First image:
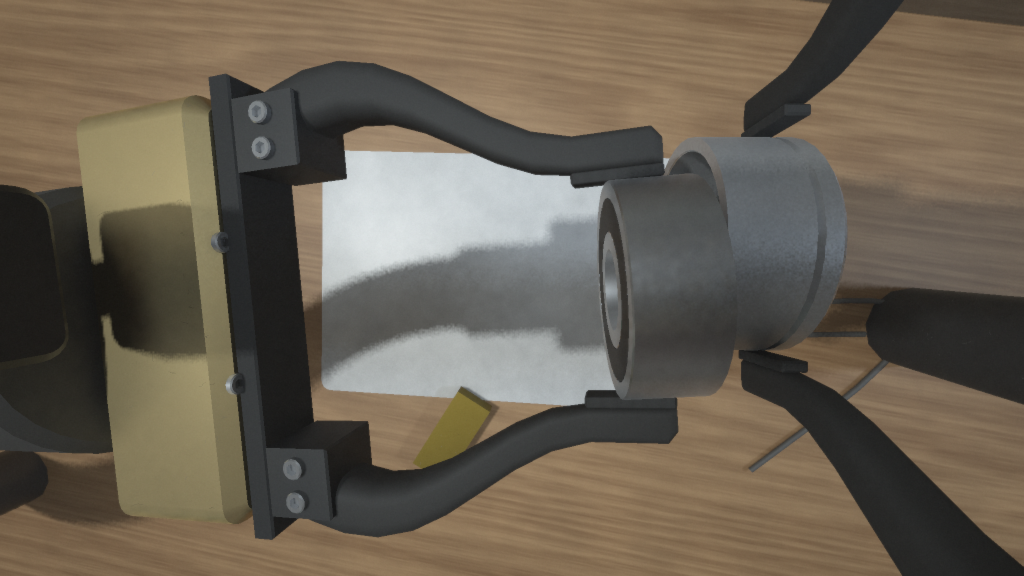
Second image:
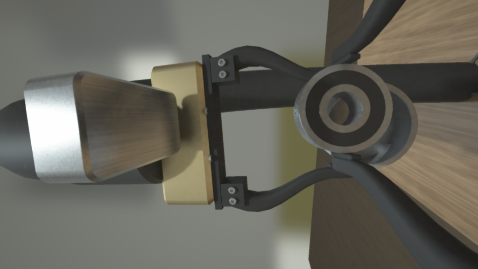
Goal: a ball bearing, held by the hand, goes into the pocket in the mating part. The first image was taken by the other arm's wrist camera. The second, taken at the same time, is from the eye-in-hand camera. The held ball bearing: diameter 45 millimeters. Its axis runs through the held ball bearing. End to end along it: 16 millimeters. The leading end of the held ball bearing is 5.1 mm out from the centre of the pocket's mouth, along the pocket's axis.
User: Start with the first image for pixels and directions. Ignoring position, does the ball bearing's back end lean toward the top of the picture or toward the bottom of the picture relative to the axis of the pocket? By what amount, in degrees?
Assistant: down, 5°
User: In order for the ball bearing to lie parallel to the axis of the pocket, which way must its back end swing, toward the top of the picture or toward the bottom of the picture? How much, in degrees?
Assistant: up, 5°
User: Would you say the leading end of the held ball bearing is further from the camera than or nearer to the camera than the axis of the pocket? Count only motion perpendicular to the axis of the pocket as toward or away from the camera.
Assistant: nearer
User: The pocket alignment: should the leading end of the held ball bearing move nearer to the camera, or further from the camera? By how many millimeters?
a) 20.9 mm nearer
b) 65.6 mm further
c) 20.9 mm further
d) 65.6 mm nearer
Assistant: c
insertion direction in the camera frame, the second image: [0.16, -0.09, 0.98]
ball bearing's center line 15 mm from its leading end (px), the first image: (616, 289)
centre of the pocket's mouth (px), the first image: (679, 245)
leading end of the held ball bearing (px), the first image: (690, 284)
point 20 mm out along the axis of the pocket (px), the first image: (600, 245)
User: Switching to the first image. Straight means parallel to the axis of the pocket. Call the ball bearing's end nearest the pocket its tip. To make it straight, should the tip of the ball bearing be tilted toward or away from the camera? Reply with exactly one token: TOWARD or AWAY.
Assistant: AWAY
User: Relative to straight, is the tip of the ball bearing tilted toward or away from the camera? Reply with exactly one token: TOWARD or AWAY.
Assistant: TOWARD
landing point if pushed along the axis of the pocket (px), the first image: (714, 285)
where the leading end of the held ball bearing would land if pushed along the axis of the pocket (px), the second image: (330, 111)
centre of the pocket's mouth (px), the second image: (368, 126)
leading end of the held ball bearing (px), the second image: (333, 111)
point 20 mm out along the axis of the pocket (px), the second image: (386, 128)
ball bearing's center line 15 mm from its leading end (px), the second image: (343, 108)
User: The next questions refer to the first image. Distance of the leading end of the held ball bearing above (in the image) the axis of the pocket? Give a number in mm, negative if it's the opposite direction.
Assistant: -8.9
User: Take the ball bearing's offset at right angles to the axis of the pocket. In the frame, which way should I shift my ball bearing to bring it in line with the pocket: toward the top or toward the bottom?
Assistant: top
